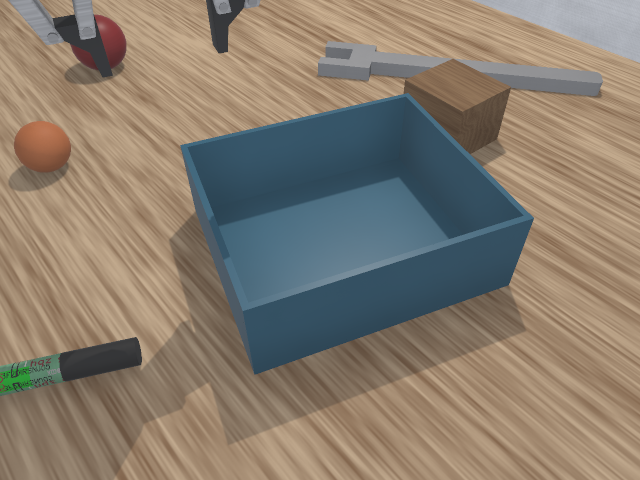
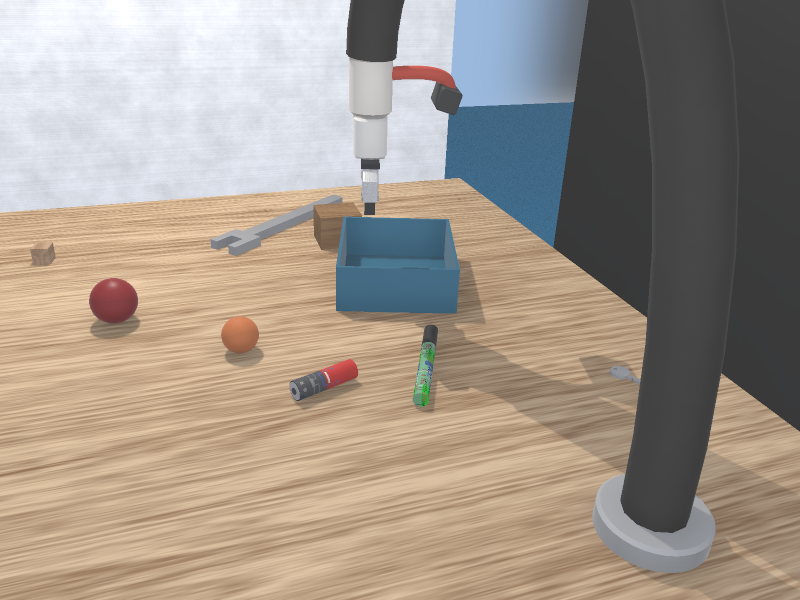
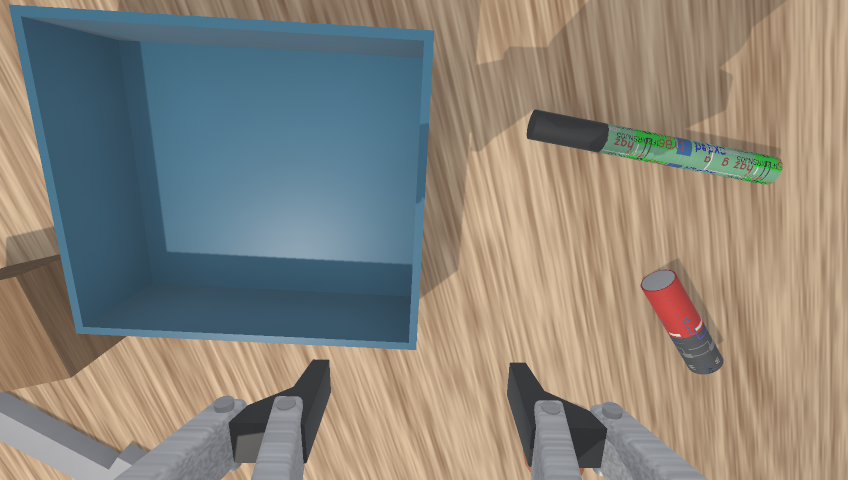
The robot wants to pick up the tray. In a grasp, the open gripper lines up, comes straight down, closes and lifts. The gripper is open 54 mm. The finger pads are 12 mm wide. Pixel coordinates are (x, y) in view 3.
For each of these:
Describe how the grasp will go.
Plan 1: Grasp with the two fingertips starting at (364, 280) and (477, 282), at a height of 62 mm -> The fingers miss it, and close on air.
